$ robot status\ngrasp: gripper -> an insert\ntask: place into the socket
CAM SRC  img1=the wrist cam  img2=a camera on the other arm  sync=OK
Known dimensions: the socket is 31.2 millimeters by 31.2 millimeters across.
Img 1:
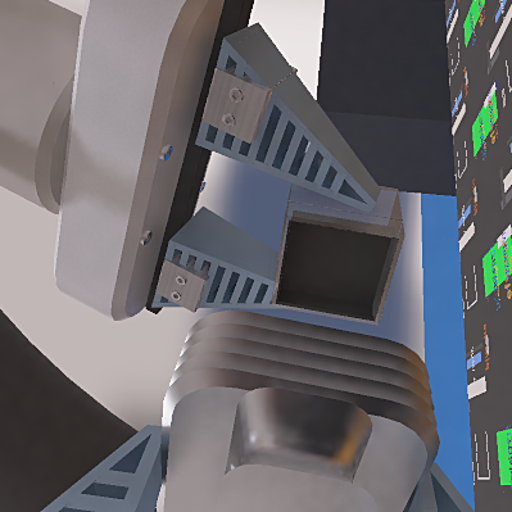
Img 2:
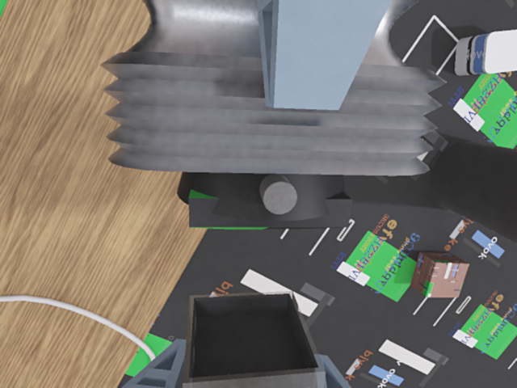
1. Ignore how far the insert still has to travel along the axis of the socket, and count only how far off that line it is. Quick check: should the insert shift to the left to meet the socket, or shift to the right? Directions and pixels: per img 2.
It should shift to the left.
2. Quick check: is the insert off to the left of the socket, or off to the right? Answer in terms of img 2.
It's off to the right.
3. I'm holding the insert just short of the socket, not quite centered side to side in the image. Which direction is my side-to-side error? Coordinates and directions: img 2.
Rightward.
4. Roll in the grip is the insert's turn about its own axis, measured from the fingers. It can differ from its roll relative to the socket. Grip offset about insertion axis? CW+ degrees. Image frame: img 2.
+6°
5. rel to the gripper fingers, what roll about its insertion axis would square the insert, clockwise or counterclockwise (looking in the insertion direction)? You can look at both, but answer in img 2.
counterclockwise
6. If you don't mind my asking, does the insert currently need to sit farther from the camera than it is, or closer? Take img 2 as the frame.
farther
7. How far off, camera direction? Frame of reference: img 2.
7.6 mm too close to the camera.
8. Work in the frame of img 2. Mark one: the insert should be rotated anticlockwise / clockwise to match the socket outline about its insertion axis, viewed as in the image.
anticlockwise
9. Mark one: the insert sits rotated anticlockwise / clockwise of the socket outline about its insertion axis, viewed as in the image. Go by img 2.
clockwise
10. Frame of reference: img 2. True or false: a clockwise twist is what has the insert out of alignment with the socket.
True
